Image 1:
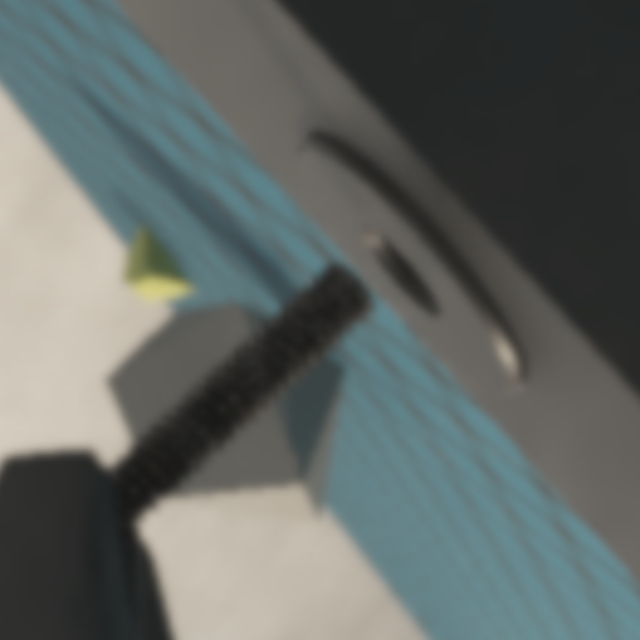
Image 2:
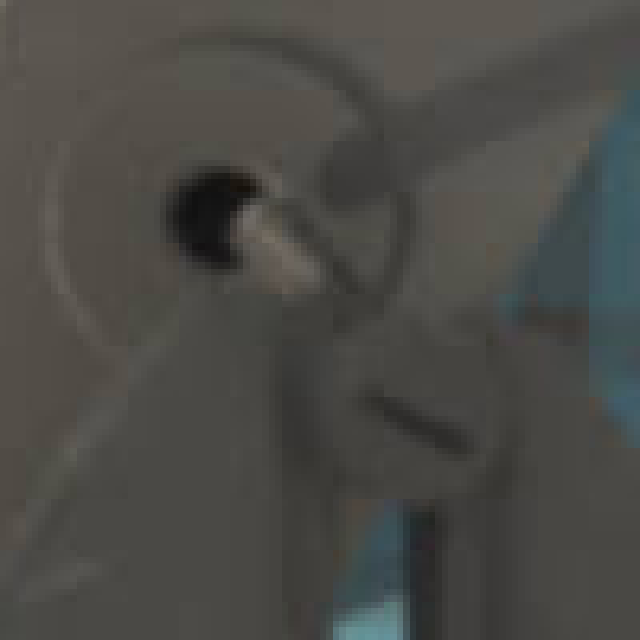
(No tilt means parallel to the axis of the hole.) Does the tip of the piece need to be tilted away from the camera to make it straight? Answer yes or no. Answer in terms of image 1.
no

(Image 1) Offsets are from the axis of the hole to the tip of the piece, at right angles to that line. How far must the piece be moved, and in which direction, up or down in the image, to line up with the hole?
1.2 mm down

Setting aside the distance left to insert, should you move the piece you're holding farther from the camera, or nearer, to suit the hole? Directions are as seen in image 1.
Farther
